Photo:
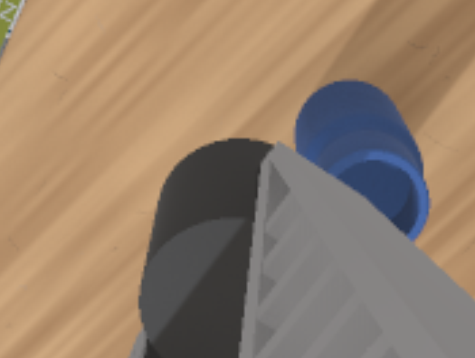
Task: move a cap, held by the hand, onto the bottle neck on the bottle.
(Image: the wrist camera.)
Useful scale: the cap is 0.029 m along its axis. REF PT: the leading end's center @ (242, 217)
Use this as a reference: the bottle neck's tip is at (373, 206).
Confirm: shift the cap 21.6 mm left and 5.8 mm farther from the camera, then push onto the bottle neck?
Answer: Not yet. That move goes the wrong way. Tilt the cap's rear end 7° closer to the camera, pivoting on its leading end. Move the cap 21.6 mm right and 5.8 mm farther from the camera. Then push it straight on.
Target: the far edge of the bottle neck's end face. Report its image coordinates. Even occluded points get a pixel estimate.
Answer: (380, 259)
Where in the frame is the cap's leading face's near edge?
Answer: (226, 138)
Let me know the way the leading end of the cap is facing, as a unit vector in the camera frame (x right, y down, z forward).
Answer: [-0.07, -0.52, 0.85]
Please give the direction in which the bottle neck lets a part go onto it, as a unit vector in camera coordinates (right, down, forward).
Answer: [-0.09, -0.41, 0.91]
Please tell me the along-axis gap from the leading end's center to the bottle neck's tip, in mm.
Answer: 13.6 mm
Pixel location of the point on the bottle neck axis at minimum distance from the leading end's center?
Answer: (381, 231)
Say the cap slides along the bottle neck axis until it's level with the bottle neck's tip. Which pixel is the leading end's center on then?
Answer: (242, 193)
